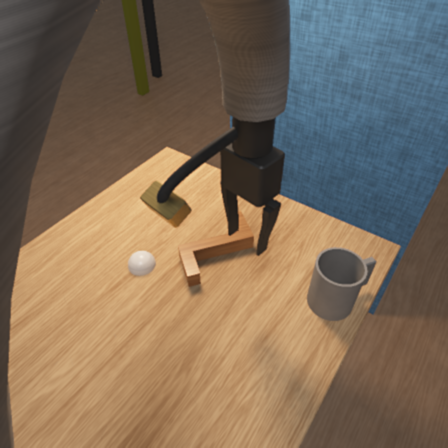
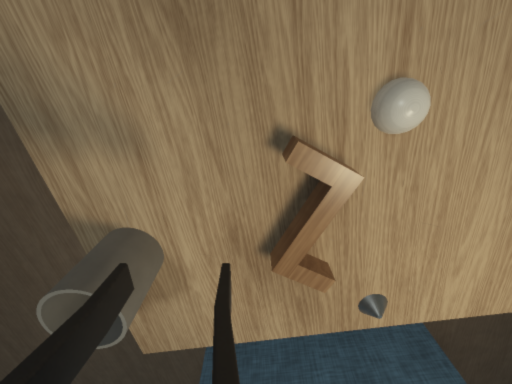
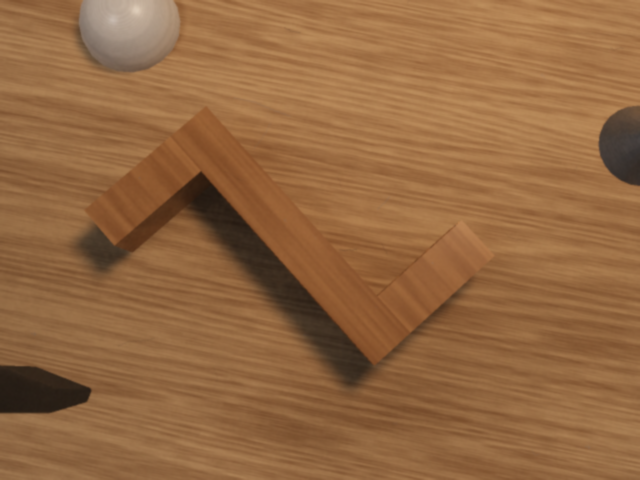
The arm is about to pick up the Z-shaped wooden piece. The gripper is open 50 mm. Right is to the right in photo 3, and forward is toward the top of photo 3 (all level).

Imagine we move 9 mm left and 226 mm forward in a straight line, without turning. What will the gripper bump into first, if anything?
Nothing
